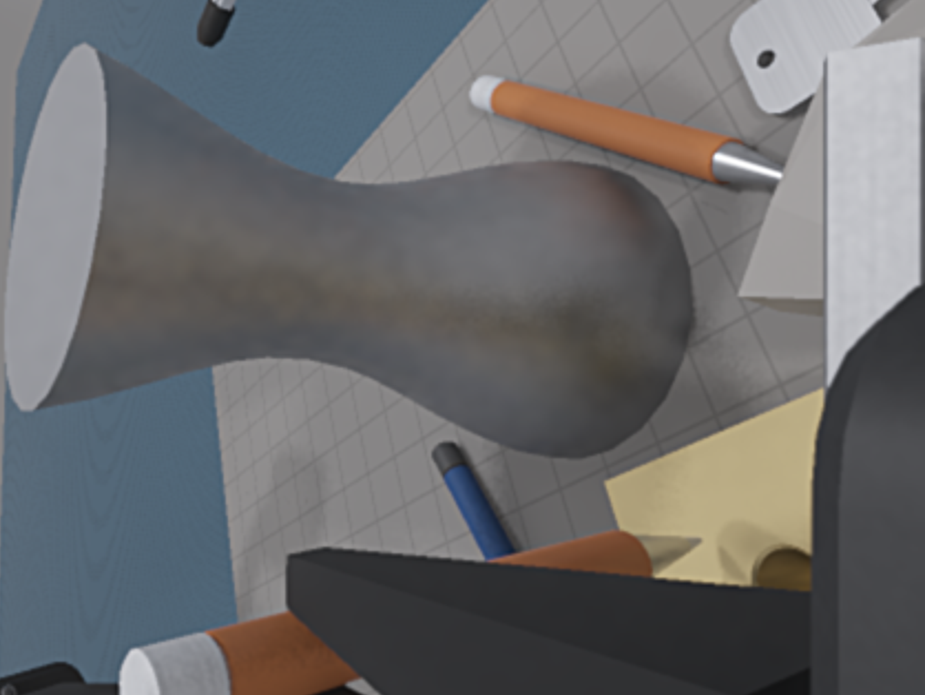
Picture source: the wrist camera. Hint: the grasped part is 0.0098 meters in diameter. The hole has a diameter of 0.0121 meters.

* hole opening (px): [790, 587]
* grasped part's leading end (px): [700, 540]
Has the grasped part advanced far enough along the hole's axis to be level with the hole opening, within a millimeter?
no
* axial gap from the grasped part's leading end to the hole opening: 4.2 mm
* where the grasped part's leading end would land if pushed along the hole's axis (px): [717, 540]
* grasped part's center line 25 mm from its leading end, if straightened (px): [591, 537]
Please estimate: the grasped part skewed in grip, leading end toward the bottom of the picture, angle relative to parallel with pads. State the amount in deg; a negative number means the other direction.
0
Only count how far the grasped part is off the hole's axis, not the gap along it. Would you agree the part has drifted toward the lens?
No
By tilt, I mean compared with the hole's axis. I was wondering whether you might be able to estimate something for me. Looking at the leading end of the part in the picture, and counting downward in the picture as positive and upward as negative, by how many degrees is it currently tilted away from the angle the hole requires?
-10°
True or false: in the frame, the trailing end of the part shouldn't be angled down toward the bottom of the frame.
True
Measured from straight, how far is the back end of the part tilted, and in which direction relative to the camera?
4°, toward the camera
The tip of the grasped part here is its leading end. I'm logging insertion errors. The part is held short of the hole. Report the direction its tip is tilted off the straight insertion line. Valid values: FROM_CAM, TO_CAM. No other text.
FROM_CAM
